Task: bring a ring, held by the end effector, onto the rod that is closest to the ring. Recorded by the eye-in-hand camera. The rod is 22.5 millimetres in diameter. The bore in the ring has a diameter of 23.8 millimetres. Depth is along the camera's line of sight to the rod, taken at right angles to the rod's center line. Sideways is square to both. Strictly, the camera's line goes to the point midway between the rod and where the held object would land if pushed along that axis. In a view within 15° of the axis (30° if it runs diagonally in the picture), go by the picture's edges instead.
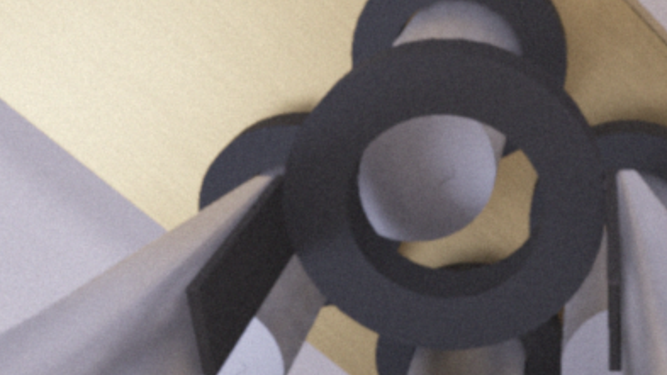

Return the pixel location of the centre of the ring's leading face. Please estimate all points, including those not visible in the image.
(452, 186)

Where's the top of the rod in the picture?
(410, 166)

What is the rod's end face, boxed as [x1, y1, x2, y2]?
[326, 85, 494, 241]

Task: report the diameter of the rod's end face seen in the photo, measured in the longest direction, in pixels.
172 px

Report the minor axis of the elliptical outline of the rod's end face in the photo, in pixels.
153 px

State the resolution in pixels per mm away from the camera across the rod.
6.8

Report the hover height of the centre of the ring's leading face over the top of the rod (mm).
6 mm

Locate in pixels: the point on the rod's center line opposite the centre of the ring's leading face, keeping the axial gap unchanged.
(402, 183)

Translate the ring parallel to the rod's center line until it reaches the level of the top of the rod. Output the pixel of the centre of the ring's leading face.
(459, 169)

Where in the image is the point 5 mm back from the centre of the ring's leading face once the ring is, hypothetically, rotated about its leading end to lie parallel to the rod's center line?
(447, 202)

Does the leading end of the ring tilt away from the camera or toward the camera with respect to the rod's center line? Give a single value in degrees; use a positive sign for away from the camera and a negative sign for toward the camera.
3

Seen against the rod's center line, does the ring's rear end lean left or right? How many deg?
Right, 1 deg
